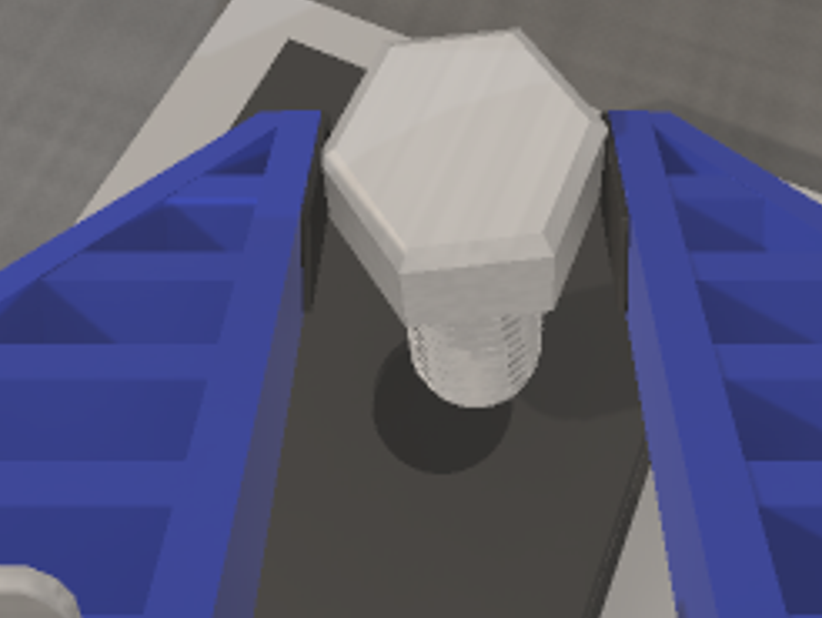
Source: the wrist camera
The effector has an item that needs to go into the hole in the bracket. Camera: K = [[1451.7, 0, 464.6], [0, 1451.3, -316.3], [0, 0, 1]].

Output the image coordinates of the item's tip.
(476, 342)

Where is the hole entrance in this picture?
(442, 398)

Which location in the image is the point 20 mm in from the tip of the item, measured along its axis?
(469, 237)

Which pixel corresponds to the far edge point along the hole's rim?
(442, 329)

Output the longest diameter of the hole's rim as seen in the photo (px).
145

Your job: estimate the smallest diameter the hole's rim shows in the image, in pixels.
141

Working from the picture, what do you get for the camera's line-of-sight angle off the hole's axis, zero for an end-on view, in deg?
23.3

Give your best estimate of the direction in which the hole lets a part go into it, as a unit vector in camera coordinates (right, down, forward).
[0.00, 0.76, 0.65]

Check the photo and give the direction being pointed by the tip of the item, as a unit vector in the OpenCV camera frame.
[0.03, 0.73, 0.68]

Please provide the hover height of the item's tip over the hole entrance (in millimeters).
7.6

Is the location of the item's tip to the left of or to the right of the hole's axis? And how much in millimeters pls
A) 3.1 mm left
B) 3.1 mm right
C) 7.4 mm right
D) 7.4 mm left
B

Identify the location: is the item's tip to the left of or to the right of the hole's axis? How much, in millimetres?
3.1 mm right

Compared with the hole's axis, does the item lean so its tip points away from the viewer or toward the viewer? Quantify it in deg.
2.3° away

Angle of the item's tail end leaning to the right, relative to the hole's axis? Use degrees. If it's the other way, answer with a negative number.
-1.9

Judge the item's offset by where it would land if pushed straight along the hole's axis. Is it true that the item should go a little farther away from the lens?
No

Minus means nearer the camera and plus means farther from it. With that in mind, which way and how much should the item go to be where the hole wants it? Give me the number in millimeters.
-1.7 mm
